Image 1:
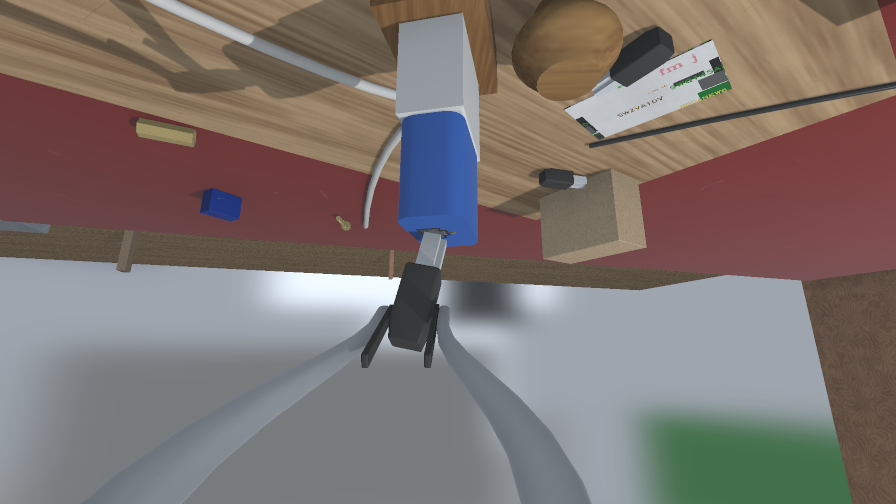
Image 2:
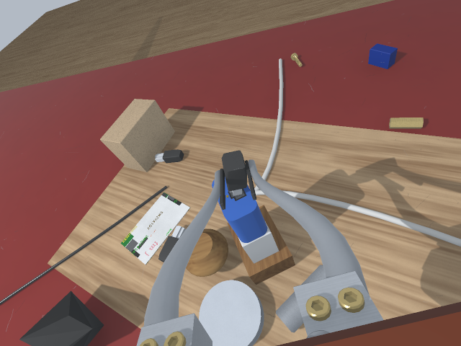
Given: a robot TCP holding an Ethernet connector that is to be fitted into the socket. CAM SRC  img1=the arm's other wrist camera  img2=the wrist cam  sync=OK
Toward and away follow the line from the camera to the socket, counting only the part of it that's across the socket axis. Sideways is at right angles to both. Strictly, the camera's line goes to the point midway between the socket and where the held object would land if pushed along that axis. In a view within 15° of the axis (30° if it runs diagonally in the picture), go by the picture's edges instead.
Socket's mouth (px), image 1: (432, 233)
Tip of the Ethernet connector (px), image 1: (433, 240)
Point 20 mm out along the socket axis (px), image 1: (431, 283)
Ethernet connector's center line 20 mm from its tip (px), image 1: (421, 284)
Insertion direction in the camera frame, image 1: [0.00, -0.97, 0.25]
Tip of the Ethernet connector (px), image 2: (236, 188)
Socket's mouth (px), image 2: (237, 191)
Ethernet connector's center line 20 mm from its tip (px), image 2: (235, 176)
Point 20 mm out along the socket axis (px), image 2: (229, 175)
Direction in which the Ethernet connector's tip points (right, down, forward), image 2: [0.05, 0.42, 0.91]
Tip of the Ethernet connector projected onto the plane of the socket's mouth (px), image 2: (236, 189)
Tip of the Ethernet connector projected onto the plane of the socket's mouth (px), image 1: (433, 235)
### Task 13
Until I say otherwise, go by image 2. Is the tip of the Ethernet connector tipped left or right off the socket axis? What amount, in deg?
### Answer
8° left
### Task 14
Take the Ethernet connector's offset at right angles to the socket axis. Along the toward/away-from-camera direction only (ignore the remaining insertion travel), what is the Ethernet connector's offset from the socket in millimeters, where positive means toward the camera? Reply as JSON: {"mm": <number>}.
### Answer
{"mm": -1.8}
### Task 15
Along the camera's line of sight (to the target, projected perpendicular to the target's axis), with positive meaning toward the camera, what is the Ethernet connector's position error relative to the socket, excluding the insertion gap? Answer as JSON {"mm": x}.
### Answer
{"mm": -1.8}
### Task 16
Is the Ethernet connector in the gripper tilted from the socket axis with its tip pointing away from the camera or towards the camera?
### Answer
Away
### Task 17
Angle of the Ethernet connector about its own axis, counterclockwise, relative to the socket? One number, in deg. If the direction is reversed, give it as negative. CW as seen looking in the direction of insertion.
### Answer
-11
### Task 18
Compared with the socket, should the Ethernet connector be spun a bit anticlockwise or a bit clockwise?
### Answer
anticlockwise
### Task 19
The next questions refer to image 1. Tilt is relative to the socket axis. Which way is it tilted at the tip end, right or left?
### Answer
right
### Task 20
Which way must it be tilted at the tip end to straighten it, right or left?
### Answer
left
